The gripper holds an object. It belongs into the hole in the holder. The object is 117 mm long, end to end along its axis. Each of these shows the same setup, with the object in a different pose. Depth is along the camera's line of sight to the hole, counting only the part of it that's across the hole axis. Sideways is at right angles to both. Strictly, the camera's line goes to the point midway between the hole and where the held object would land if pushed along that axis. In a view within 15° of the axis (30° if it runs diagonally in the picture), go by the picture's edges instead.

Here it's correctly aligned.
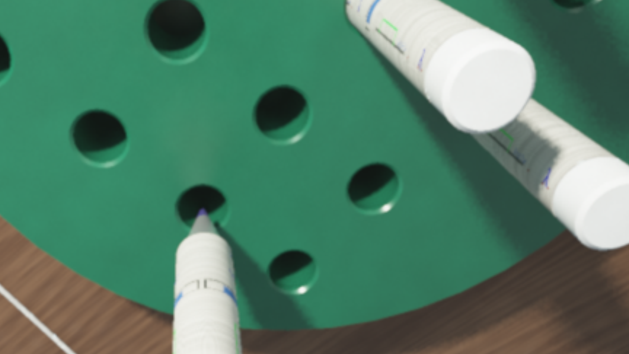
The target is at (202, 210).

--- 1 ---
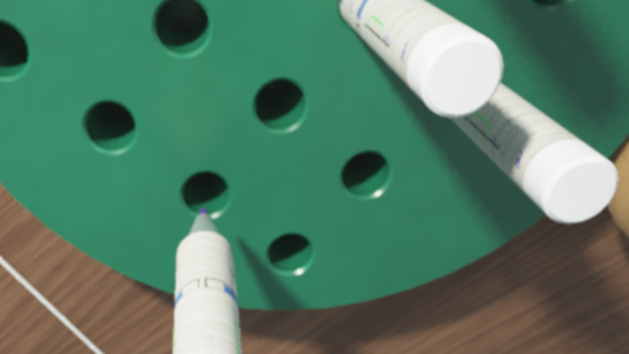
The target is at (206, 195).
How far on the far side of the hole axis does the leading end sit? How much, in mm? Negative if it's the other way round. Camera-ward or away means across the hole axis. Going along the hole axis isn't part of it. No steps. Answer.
-3
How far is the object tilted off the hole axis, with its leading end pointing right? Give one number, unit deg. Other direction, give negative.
0
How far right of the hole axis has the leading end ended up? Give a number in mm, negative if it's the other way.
-1
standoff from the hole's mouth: 17 mm

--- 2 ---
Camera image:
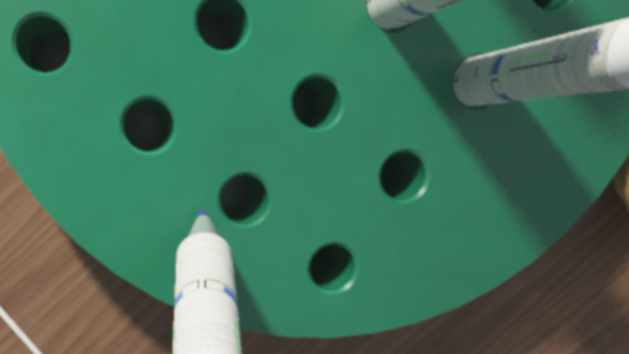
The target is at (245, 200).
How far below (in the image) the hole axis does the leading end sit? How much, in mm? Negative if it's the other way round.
3
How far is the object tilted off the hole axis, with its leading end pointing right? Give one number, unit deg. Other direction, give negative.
5
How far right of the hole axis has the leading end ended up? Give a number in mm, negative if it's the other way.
-15
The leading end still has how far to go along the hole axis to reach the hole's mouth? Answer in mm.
Unclear when looking along the axis: roughly 0 to 10 mm. A side view would help.

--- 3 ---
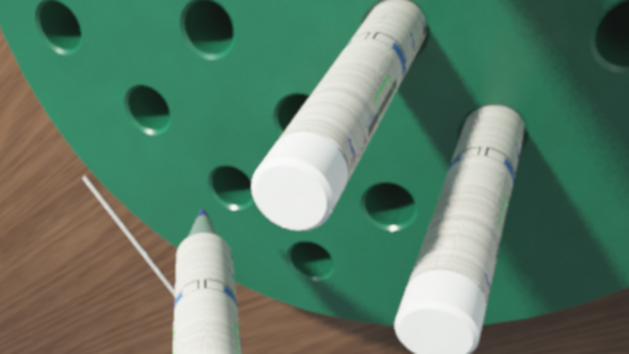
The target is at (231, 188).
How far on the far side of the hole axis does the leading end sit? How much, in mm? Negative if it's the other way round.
-6
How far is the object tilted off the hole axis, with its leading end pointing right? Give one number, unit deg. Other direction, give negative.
-17
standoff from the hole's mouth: 25 mm

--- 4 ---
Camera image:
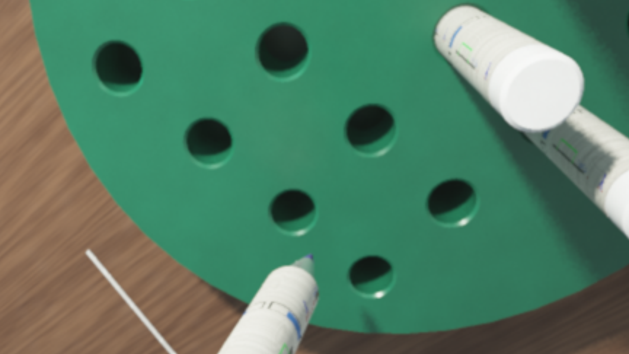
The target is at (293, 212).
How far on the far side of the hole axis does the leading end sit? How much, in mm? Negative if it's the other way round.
4
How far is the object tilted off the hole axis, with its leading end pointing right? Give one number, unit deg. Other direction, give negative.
11
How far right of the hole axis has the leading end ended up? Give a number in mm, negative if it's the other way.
7
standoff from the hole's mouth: 29 mm

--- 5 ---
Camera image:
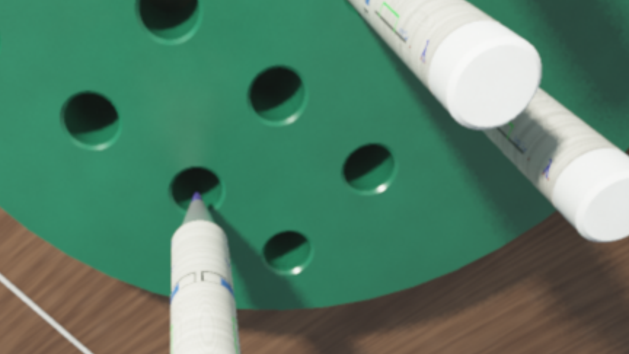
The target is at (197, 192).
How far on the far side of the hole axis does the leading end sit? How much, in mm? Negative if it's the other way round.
0
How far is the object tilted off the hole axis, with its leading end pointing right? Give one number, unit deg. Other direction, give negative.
0
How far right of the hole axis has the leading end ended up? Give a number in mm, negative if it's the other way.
0
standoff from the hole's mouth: 2 mm

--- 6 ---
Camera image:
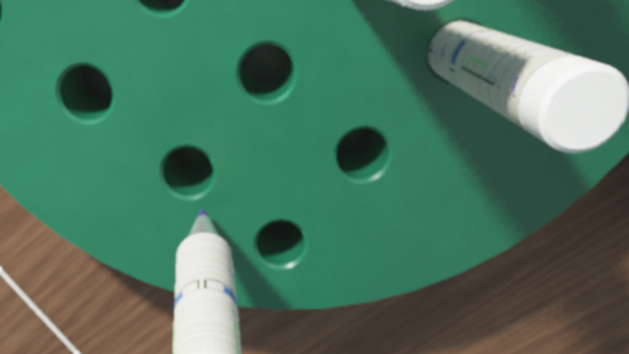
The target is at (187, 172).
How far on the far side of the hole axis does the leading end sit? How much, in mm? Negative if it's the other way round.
10
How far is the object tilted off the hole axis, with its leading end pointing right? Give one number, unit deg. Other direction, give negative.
-6
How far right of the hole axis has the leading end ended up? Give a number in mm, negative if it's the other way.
8
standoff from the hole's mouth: 4 mm

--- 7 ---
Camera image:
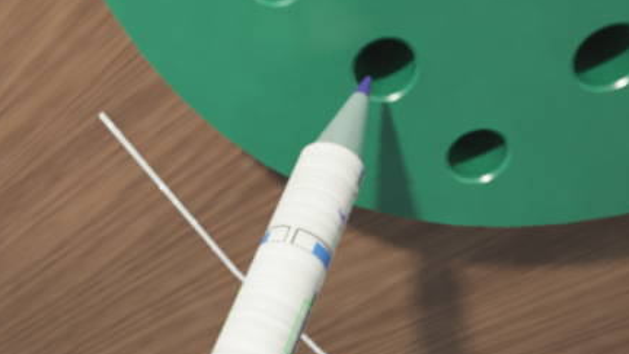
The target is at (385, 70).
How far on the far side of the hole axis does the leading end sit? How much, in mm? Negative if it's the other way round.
-3
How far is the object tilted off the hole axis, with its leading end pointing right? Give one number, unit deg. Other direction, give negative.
21
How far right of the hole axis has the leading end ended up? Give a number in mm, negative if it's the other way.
-4
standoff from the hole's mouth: 9 mm
